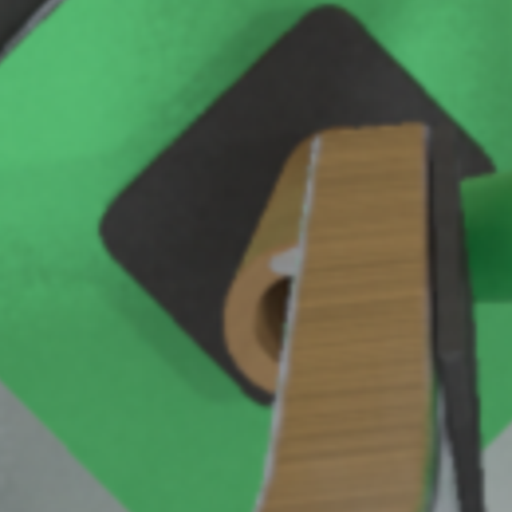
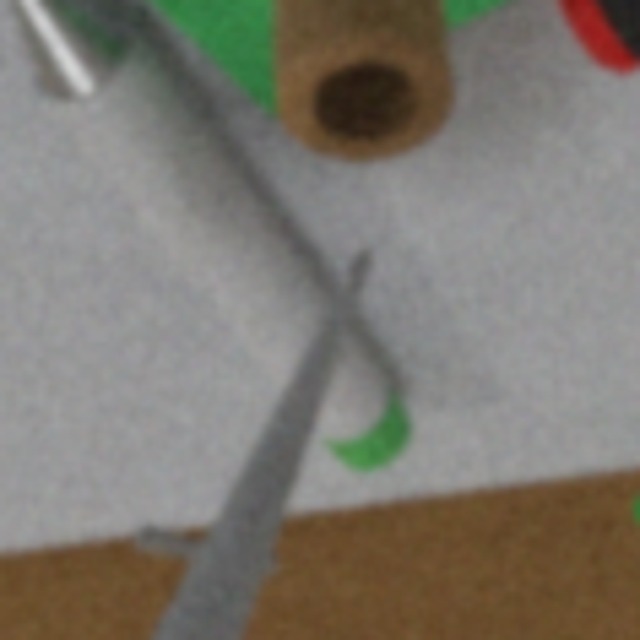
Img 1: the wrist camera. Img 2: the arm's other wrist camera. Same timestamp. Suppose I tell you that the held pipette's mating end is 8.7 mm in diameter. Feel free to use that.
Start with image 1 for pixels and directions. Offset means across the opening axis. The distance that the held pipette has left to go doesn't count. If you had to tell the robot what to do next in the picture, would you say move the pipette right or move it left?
I'd say move it right.

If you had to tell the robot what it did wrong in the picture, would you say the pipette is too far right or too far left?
I'd say it's too far left.

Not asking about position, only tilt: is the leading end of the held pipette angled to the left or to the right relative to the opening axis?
Left

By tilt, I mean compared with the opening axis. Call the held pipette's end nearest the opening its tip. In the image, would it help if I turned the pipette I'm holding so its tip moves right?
Yes

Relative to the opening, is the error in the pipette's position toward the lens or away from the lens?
Toward the lens

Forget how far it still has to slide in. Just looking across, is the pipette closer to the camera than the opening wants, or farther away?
closer

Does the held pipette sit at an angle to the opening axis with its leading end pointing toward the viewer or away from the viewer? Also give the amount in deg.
Away, 25°
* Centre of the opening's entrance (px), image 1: x=301, y=320
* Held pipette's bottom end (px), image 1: x=278, y=263
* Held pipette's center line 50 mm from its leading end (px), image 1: x=440, y=245
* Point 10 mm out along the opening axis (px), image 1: x=291, y=353
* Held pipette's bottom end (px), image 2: x=367, y=251
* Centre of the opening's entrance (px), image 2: x=365, y=103
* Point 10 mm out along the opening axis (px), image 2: x=371, y=179
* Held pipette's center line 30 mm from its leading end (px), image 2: x=248, y=523
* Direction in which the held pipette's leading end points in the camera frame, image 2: [0.38, -0.87, 0.32]
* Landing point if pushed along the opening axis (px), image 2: x=361, y=172
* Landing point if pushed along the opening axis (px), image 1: x=289, y=234
